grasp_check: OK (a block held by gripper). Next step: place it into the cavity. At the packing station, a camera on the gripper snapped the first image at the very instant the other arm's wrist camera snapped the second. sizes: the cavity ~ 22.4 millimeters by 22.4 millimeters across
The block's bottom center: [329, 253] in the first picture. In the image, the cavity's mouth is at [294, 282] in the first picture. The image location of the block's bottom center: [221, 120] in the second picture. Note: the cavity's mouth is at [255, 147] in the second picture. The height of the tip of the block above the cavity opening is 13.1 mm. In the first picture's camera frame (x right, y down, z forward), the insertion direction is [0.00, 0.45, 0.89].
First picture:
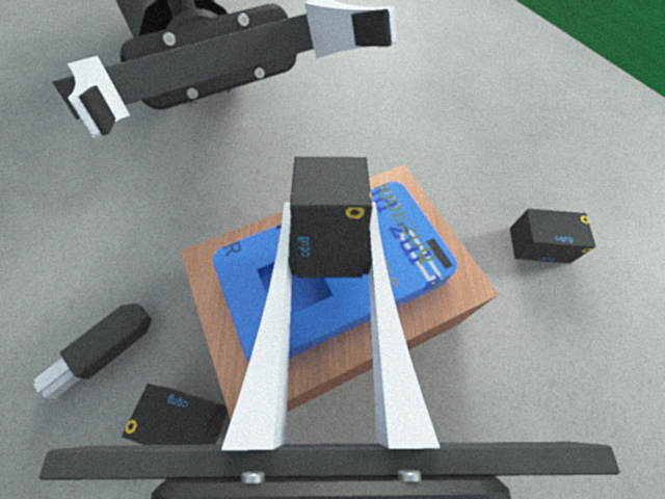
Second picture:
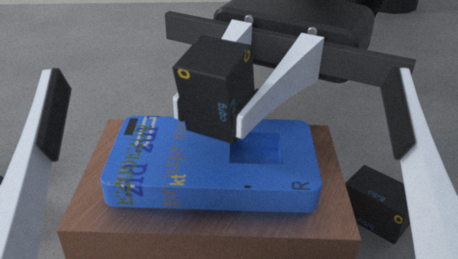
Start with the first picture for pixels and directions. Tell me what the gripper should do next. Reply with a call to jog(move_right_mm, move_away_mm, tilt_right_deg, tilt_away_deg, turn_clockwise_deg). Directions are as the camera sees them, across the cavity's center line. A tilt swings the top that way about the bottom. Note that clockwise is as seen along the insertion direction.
jog(-14.3, -3.8, -2, -12, -25)
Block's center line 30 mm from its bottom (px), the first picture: [330, 188]
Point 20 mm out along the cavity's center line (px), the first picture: [288, 259]
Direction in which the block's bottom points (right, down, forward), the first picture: [-0.02, 0.63, 0.78]
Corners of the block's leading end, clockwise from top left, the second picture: [211, 99], [254, 110], [233, 144], [188, 130]
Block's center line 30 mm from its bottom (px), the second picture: [213, 62]
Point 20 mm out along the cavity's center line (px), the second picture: [258, 108]
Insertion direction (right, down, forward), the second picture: [-0.02, 0.82, 0.57]
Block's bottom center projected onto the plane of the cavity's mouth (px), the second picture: [221, 145]
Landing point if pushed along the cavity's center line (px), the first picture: [329, 268]
